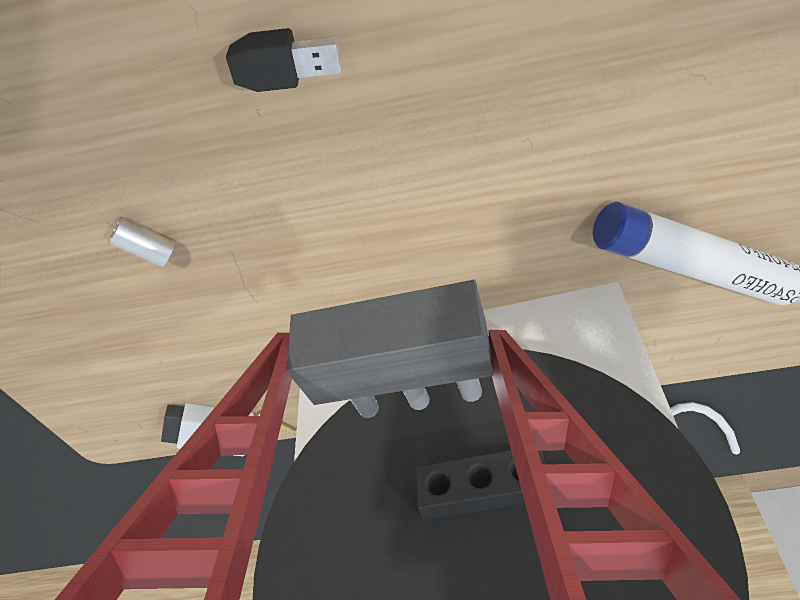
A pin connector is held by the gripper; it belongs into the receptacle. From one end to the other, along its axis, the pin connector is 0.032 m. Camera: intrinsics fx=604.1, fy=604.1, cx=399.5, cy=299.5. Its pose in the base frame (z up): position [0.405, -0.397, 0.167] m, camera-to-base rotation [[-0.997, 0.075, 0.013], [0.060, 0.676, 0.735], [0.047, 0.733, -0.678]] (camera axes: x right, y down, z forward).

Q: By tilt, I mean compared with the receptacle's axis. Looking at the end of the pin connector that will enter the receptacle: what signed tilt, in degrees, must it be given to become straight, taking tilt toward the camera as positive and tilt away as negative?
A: 6°

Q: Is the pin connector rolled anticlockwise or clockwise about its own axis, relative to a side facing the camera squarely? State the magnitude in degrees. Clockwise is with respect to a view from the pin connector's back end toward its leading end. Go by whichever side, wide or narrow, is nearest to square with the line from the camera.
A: clockwise, 20°

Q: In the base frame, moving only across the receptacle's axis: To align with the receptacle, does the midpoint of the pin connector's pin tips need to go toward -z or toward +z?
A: -z

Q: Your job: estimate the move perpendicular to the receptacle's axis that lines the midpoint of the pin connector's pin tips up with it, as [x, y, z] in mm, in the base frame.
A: [-6.4, -1.3, -1.3]

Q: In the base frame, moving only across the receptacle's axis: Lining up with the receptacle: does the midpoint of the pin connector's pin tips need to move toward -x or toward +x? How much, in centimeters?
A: -x, 0.64 cm

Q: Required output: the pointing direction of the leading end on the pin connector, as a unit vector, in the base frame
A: [-0.19, 0.98, -0.10]

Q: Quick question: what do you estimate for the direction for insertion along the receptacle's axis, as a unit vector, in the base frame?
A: [-0.20, 0.98, 0.00]
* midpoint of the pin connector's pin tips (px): (419, 400)
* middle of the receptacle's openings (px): (479, 476)
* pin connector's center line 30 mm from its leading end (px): (384, 330)
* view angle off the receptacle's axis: 27°
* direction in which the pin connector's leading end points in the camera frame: [0.25, 0.57, 0.78]
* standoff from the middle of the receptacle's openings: 4.46 cm
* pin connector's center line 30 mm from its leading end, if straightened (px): (382, 318)
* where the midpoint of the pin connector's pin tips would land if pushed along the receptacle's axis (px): (457, 484)
